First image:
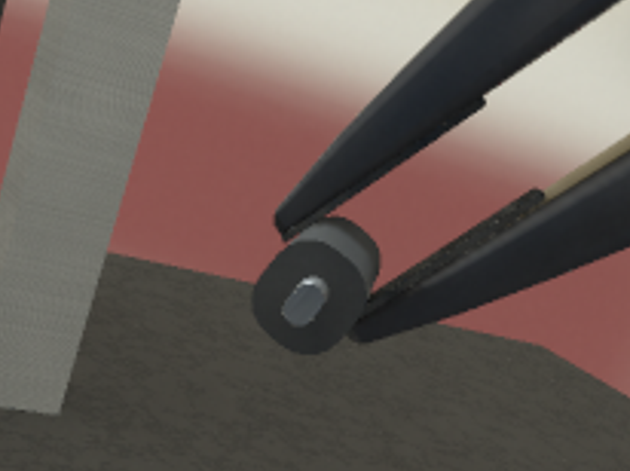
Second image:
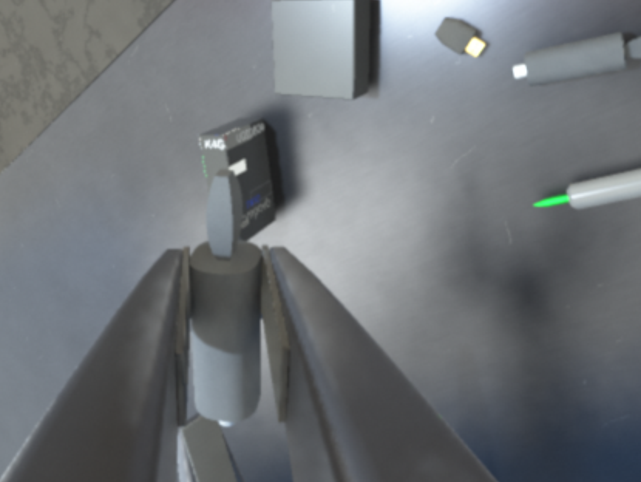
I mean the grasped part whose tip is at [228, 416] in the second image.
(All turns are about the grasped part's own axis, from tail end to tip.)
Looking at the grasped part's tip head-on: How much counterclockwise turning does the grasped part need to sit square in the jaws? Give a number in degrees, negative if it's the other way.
-17
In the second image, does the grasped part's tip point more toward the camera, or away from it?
Away
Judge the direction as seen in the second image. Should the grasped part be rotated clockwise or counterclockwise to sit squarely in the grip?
Counterclockwise
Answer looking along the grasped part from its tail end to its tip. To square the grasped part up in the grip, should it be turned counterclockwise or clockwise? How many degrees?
Counterclockwise, 17°
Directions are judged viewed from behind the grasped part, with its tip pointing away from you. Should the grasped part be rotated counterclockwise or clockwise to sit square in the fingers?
Counterclockwise
